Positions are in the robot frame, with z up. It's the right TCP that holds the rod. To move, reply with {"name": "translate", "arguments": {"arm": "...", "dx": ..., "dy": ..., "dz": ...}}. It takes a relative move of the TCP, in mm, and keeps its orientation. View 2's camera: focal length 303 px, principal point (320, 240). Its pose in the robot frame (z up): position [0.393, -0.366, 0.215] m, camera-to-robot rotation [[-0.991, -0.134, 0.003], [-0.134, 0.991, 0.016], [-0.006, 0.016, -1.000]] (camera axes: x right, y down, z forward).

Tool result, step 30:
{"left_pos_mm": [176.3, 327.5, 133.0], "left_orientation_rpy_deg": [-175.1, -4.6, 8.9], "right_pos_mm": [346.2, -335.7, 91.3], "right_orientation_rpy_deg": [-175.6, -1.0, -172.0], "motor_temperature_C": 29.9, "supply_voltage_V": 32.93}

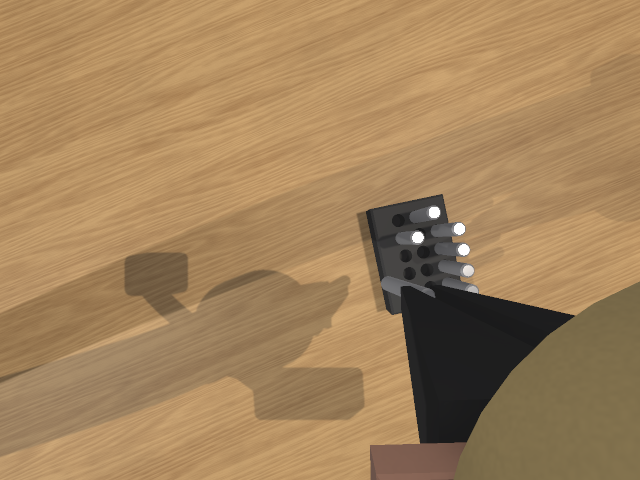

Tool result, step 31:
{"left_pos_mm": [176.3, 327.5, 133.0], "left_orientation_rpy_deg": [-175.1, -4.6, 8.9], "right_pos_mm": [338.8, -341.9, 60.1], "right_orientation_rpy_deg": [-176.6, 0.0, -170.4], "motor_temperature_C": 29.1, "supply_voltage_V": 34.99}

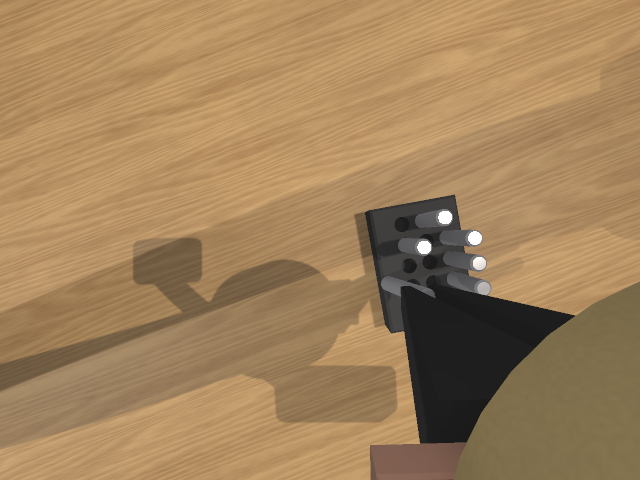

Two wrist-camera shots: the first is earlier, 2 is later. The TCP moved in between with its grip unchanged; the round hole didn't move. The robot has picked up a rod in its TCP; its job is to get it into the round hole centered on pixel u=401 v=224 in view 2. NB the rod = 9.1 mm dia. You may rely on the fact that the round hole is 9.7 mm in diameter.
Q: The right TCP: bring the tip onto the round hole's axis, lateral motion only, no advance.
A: {"name": "translate", "arguments": {"arm": "right", "dx": -4.7, "dy": -38.1, "dz": 0.0}}

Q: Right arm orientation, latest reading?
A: [-176.6, 0.0, -170.4]
